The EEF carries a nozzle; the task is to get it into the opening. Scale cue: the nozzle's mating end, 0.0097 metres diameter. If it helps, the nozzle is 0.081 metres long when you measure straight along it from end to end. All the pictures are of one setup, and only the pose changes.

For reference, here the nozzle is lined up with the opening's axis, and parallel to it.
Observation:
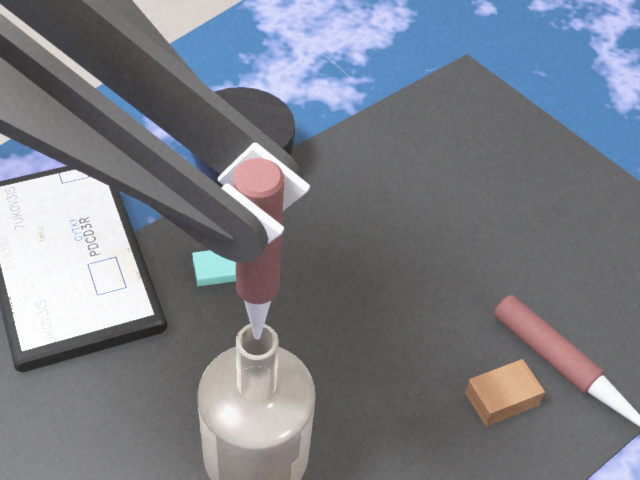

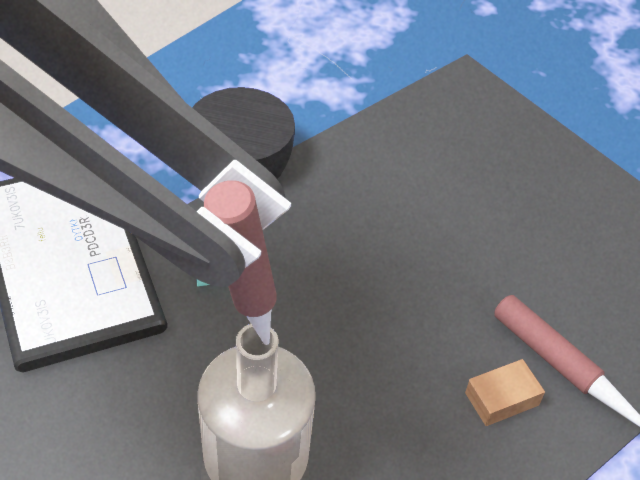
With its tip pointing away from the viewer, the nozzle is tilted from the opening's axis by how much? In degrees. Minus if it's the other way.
4
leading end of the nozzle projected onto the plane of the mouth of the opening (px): [266, 346]
